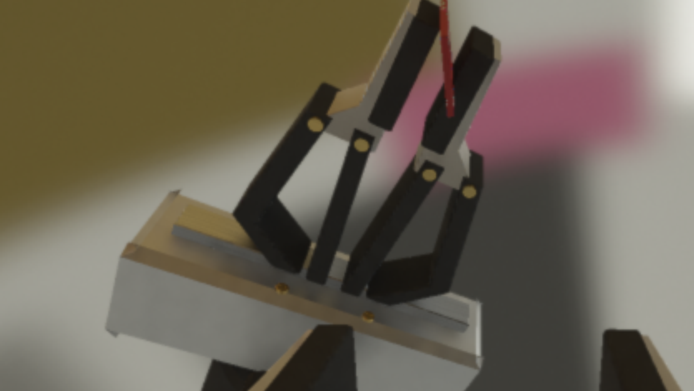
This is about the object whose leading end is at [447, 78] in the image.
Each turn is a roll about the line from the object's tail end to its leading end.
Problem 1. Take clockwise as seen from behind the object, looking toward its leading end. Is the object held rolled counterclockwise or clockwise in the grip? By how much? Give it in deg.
clockwise, 30 deg

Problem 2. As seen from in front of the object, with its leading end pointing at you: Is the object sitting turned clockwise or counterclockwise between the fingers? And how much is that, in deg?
counterclockwise, 30 deg
